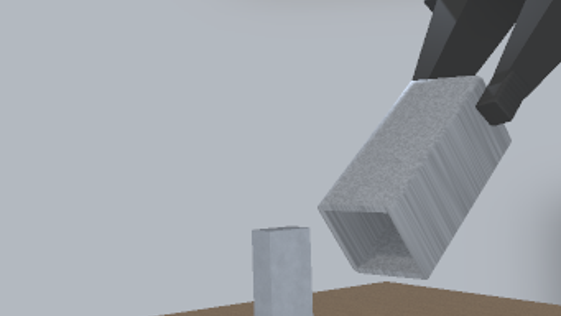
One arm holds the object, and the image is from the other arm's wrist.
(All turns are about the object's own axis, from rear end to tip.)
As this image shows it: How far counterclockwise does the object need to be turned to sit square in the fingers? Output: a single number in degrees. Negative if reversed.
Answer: 14.6

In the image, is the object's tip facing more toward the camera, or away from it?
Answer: toward

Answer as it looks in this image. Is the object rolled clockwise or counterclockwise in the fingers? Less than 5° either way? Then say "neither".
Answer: clockwise
